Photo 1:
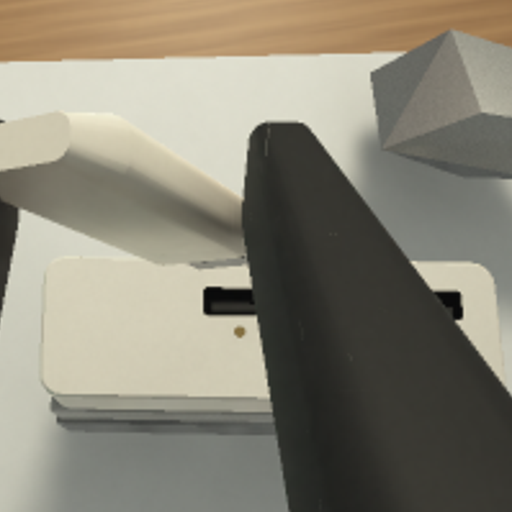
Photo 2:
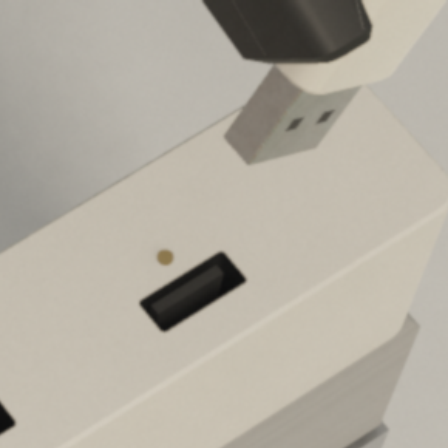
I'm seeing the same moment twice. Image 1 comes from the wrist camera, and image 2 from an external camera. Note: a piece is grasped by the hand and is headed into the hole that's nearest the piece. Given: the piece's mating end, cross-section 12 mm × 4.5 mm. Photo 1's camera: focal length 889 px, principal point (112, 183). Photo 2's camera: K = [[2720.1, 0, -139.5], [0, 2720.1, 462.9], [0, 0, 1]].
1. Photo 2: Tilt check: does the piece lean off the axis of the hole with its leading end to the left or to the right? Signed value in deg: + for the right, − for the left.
-18
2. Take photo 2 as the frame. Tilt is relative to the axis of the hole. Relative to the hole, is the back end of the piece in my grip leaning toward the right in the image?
Yes
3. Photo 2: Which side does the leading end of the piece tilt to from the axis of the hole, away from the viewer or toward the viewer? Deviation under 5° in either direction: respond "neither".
toward
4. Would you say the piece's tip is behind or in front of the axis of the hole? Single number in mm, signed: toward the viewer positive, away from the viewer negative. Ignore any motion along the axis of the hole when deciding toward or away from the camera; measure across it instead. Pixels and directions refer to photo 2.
-2.1
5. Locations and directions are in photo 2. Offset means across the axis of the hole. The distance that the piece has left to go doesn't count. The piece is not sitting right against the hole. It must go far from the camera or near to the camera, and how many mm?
Near to the camera, by 2.1 mm.
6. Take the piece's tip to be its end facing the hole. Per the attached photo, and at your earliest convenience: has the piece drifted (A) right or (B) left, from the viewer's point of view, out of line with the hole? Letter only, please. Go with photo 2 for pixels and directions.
A
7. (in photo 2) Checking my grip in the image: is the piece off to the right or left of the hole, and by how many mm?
Right, 4.1 mm
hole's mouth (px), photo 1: (239, 301)
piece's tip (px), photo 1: (235, 251)
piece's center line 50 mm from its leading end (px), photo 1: (40, 149)
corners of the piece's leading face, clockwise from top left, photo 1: (197, 240), (274, 232), (275, 262), (198, 270)
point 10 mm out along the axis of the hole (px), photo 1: (246, 291)
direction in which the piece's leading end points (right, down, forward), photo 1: [0.50, 0.27, 0.82]
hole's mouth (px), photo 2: (192, 291)
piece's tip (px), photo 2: (269, 143)
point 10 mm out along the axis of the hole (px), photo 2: (203, 248)
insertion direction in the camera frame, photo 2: [-0.01, 0.43, 0.90]
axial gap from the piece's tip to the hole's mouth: 31.0 mm
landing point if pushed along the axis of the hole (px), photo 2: (230, 285)
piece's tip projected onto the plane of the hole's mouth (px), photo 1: (215, 291)
